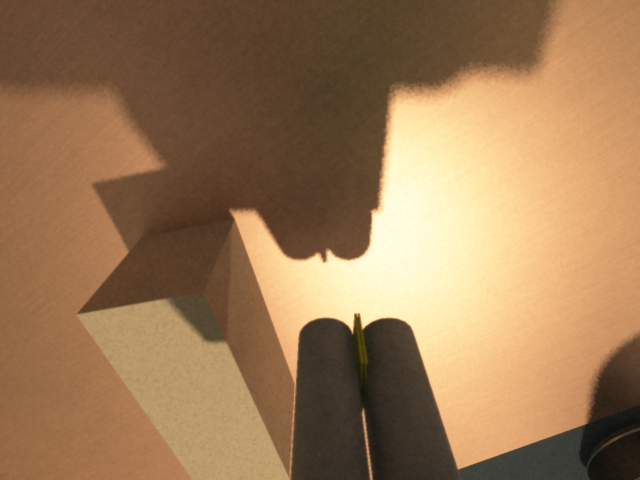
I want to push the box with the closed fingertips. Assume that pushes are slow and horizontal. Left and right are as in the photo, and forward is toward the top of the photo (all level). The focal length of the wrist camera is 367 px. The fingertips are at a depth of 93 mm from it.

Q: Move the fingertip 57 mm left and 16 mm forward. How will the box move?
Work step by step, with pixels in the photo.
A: The push goes from (354, 344) to (110, 297).
In the photo, it goes mostly left.
The center of mass is at (216, 359). Projected to the push's height, it's at (205, 397).
The push's line passes above the center of mass.
Pushing left, above the center of mass, turns it counterclockwise.
Answer: It slides, and turns counterclockwise by about 40° (seen from above).
